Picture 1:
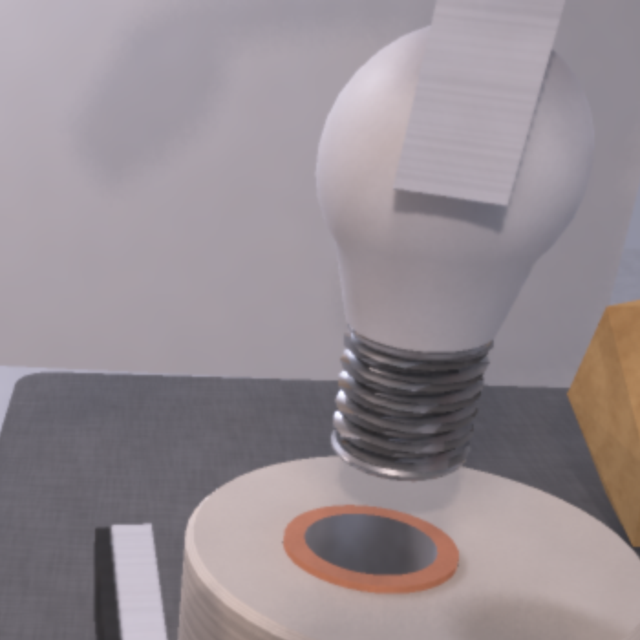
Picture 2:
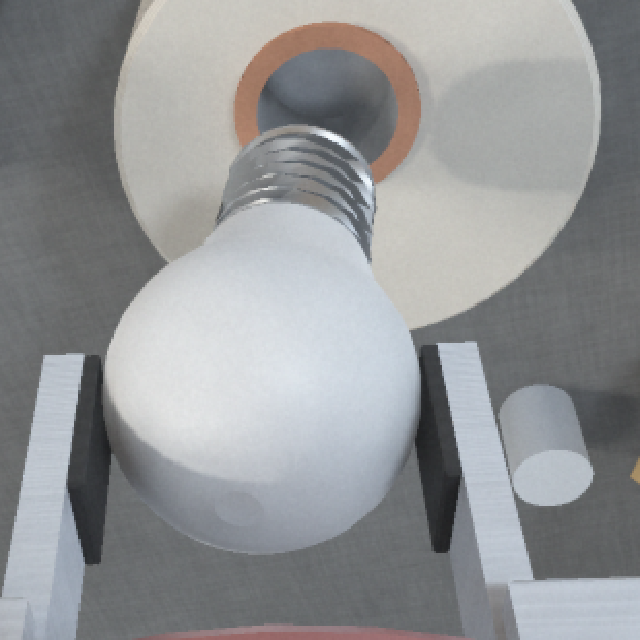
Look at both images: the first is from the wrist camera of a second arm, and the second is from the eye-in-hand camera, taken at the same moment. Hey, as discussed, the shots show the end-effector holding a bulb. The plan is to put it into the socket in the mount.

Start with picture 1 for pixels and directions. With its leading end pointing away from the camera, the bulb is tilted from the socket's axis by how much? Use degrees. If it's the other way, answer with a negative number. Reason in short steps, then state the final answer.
If it were straight, the bulb would be seen about 67° from end-on
It's seen about 62° from end-on
Its back end leans 67 - 62 = 5° toward the camera, so its leading end points away from the camera
Answer: 5
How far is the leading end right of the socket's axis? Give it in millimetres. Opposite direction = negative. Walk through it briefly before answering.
Leading end at (397, 449), socket at (370, 542)
Gap along the axis ≈ 23.1 mm
Pushed straight in, it lands at (379, 555)
Its miss has a component of 11.1 px right
Scale that way ≈ 5.14 px/mm
Offset = 11.1 / 5.14 = 2.2 mm
Answer: 2.2
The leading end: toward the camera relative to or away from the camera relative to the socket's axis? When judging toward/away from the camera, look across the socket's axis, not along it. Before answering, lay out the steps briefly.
Picture 1: leading end at (397, 449), socket at (370, 542)
Picture 2: leading end at (302, 189), socket at (327, 116)
Let g be the gap along the axis, d the offset away from picture 1's camera, and s the offset to the right in picture 1
s ≈ 2.2 mm
In picture 1 it looks 18.4 mm out along the axis: 0.89 g + 0.46 d = 18.4
In picture 2 it looks -4.7 mm across the axis (right is positive): 1.0 d - 0.04 s = -4.7
Solving: g = 23.1 mm, d = -4.6 mm
Answer: toward
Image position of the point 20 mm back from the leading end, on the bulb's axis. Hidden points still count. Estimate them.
(414, 352)
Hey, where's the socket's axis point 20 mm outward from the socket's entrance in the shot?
(384, 453)
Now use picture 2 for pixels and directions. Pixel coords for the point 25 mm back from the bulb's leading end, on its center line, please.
(286, 272)
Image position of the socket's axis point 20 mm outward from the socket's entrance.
(329, 168)
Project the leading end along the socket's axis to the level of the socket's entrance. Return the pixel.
(302, 127)
